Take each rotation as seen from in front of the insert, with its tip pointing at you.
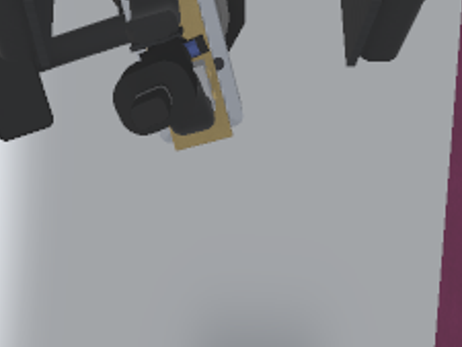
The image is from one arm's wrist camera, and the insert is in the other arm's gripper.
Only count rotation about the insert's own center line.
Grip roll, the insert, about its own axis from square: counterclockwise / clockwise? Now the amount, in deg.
Counterclockwise, 8.3°
